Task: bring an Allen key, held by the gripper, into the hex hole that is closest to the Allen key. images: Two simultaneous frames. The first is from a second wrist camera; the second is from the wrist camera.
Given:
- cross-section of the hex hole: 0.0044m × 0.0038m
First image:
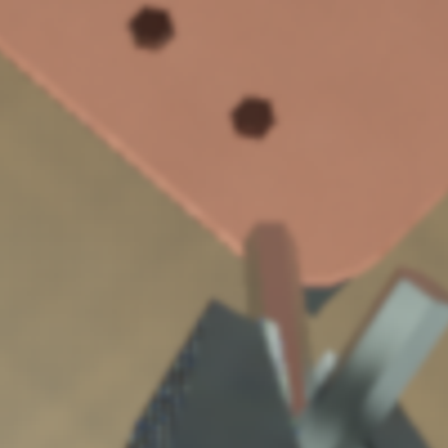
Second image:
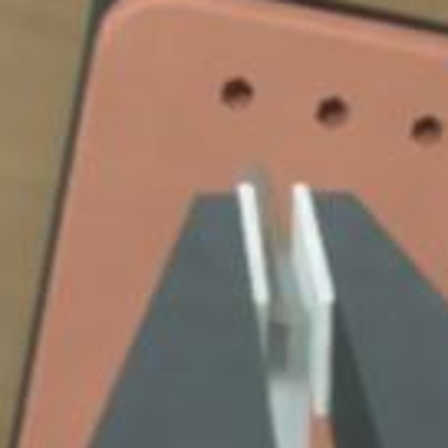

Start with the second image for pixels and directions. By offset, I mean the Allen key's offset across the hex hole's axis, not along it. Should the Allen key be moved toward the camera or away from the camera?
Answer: away from the camera
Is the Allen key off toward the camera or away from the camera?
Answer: toward the camera
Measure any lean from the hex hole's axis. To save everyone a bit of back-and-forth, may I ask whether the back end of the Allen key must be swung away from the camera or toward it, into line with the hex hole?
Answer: Away
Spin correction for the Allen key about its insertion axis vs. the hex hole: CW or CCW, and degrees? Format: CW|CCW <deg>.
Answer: CW 12
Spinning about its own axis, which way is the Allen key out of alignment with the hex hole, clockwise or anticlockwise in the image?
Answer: It's out anticlockwise.
